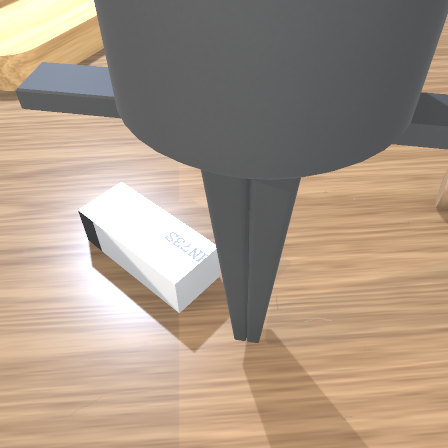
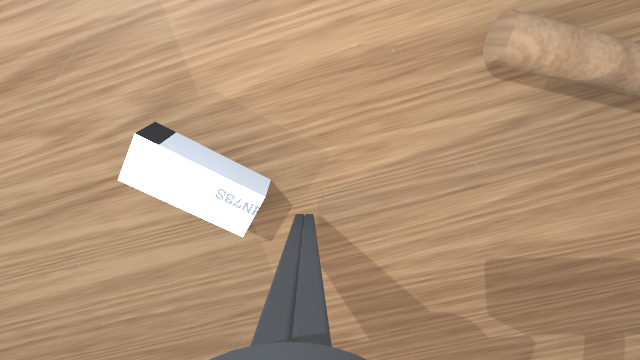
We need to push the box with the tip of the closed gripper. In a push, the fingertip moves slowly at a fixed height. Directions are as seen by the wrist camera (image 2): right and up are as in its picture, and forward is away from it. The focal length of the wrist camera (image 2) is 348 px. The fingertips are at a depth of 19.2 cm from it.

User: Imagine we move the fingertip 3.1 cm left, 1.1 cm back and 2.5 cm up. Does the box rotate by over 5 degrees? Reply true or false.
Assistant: true
